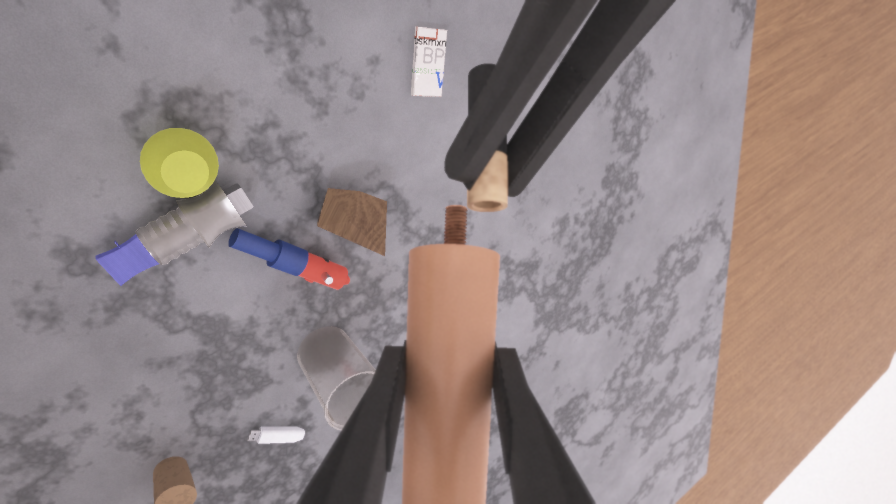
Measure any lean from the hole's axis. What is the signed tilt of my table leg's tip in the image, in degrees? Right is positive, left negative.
2°

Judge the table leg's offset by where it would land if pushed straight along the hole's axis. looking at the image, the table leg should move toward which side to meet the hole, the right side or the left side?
the right side

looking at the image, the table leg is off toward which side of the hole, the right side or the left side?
the left side

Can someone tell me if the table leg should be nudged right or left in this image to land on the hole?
It should be nudged right.

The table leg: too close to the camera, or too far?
Too close

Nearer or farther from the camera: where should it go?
farther

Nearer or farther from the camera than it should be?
nearer
